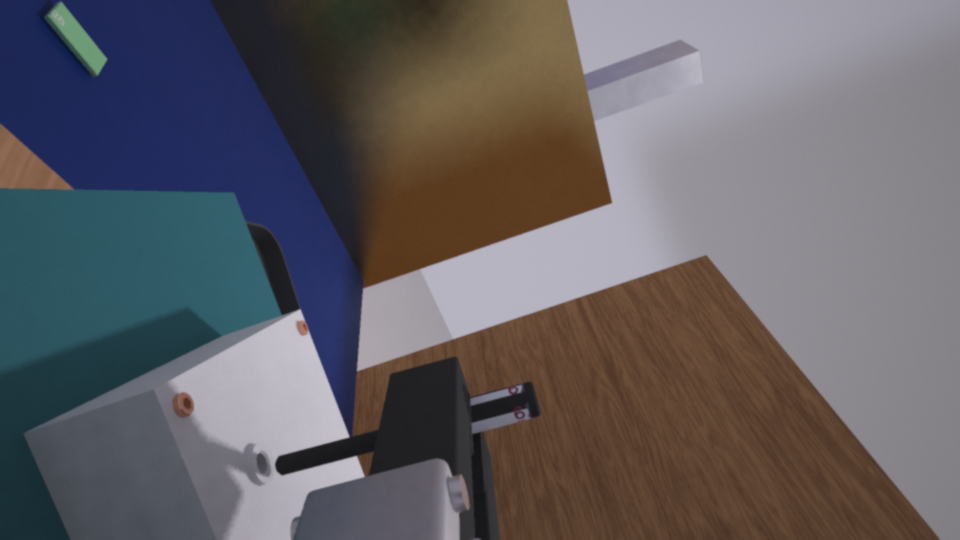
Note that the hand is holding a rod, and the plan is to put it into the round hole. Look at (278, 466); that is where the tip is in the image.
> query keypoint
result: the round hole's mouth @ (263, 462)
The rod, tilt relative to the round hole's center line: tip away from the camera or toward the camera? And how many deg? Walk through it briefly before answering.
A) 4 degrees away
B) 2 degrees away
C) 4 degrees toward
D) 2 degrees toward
If it were straight, the rod would be seen about 63° from end-on
It's seen about 65° from end-on
Its rear end leans 65 - 63 = 2° away from the camera, so its tip points toward the camera
Answer: D
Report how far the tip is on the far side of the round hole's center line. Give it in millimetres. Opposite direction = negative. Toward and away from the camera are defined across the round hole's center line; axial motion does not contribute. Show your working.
Tip at (278, 466), round hole at (263, 462)
Gap along the axis ≈ 2.1 mm
Pushed straight in, it lands at (269, 469)
Its miss has a component of 4.6 px away from the camera
Scale that way ≈ 2.18 px/mm
Offset = 4.6 / 2.18 = 2.1 mm
Answer: 2.1
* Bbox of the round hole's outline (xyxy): [257, 452, 269, 473]
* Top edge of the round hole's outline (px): (261, 452)
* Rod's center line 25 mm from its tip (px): (379, 439)
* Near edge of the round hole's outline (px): (258, 464)
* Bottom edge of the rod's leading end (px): (279, 472)
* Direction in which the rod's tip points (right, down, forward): [-0.96, 0.27, 0.06]
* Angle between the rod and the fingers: 90 degrees
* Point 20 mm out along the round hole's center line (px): (343, 436)
